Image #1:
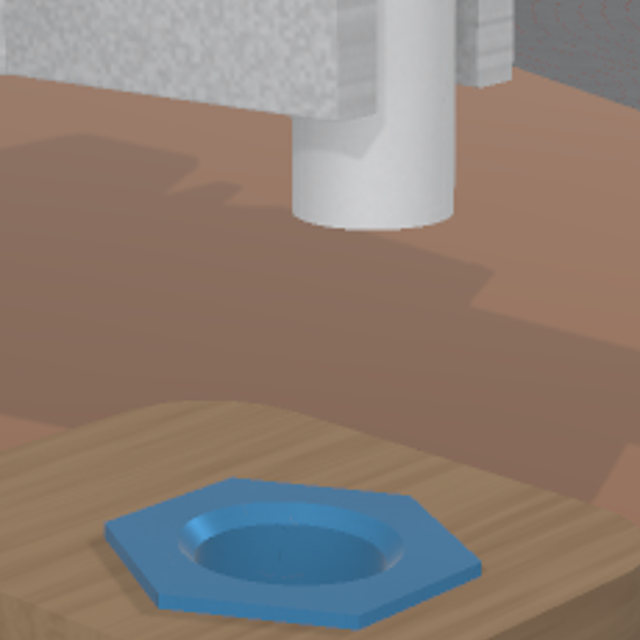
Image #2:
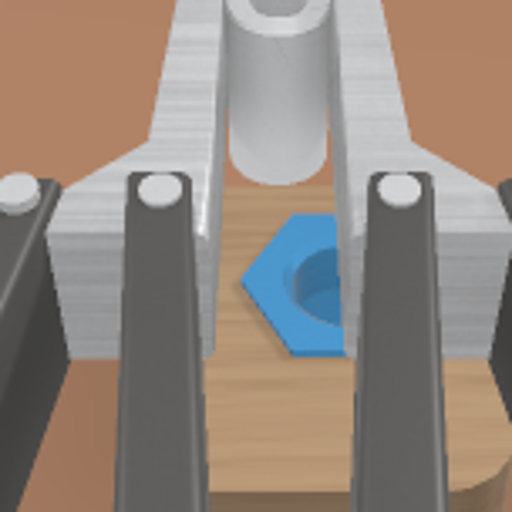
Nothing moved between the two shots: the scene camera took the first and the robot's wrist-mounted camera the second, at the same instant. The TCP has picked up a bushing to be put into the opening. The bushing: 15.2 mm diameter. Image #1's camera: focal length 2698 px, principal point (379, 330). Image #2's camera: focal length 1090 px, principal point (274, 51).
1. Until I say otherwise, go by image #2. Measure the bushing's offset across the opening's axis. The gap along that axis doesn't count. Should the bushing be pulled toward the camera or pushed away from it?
pushed

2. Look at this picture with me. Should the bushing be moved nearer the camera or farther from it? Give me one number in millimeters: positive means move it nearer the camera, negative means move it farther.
-1 mm

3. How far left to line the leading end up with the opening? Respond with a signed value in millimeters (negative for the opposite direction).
-11

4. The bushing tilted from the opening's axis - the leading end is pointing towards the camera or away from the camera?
Away
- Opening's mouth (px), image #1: (291, 542)
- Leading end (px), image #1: (373, 210)
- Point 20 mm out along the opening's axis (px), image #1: (300, 338)
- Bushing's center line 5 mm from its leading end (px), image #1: (373, 158)
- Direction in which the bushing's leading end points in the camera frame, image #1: [0.00, 0.96, 0.28]
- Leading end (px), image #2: (278, 150)
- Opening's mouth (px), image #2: (344, 277)
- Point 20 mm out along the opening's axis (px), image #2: (346, 193)
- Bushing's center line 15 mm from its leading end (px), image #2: (278, 77)
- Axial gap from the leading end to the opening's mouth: 30 mm
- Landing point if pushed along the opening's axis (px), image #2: (281, 282)
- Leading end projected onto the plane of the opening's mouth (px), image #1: (358, 510)

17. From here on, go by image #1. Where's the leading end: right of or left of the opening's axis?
Right

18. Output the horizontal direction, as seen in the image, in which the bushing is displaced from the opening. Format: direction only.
right
